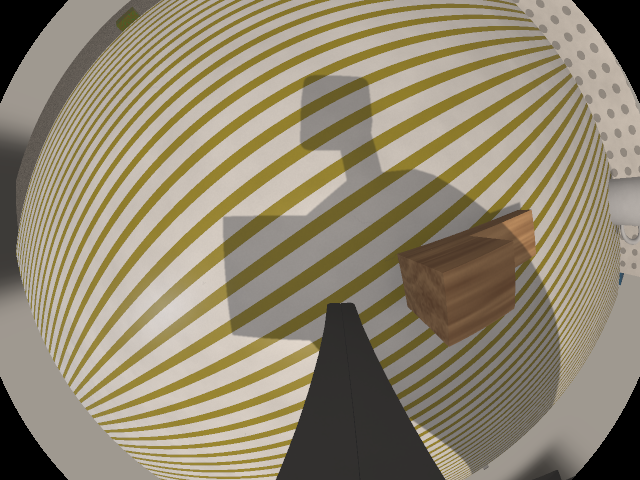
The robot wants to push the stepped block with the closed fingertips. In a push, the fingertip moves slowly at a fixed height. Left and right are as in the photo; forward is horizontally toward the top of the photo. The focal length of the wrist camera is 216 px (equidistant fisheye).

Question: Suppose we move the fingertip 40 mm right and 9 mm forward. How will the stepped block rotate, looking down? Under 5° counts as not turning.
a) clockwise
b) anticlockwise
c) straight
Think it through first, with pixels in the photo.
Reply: The push goes from [340, 305] to [421, 283].
In the photo, it goes mostly right.
The center of mass is at [474, 266].
The push's line passes through the center of mass.
Pushing right, through the center of mass, slides it with almost no turn.
Answer: c
